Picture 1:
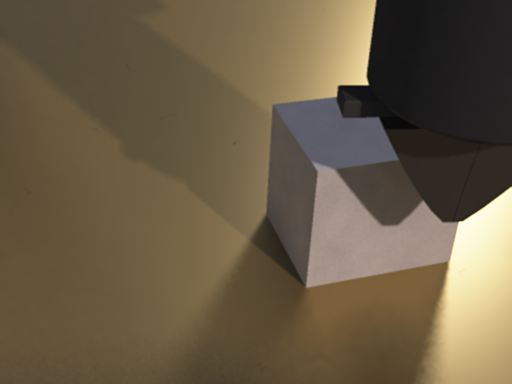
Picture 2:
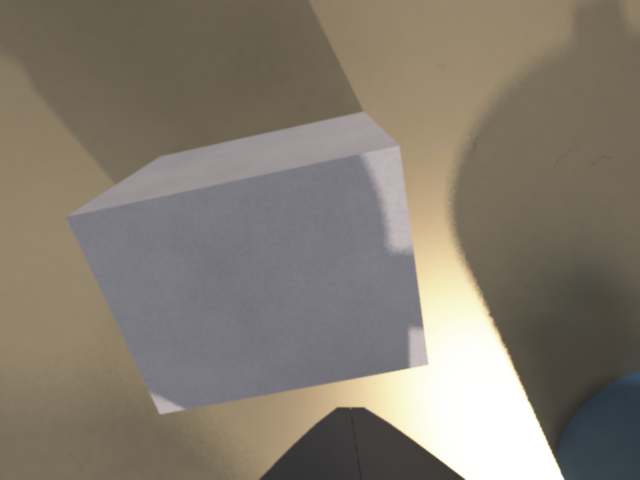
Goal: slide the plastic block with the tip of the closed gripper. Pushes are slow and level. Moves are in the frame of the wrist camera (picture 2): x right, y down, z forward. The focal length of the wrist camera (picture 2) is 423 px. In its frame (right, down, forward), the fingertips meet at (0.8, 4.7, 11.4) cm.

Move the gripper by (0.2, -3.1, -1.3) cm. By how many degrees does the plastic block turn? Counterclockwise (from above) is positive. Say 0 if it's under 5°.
16

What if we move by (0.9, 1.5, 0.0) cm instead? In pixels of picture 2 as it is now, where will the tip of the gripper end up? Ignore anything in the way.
(384, 469)

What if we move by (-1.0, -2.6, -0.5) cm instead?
(310, 321)
